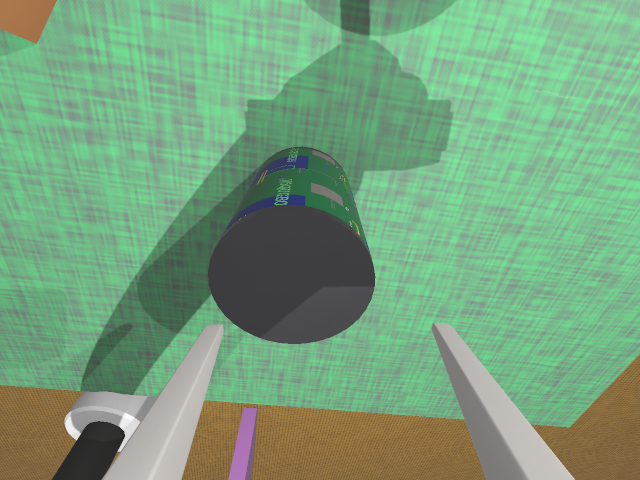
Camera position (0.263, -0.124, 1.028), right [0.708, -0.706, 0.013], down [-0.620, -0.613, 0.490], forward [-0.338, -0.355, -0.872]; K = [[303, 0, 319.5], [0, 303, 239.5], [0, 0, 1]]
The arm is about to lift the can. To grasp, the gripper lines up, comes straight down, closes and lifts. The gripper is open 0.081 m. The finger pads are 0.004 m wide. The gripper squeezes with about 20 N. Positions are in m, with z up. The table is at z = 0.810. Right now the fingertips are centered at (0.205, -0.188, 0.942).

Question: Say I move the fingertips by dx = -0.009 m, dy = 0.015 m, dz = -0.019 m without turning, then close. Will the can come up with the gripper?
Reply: No.
